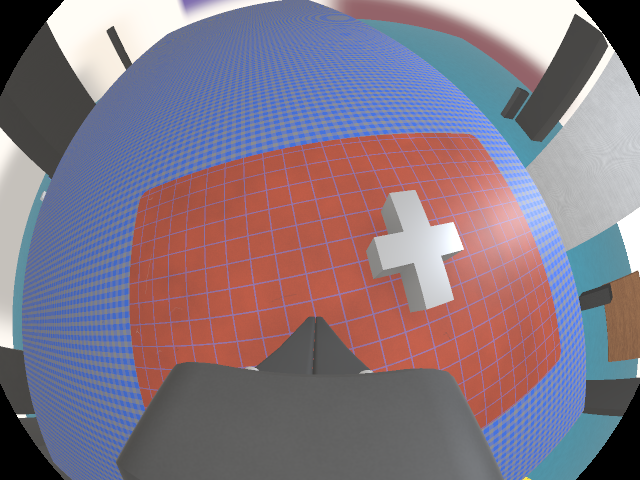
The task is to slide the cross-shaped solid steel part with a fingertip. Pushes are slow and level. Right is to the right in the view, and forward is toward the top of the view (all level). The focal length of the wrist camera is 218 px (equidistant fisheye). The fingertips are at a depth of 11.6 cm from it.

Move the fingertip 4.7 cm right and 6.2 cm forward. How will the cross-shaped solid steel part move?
It slides, and turns clockwise by about 35° (seen from above).
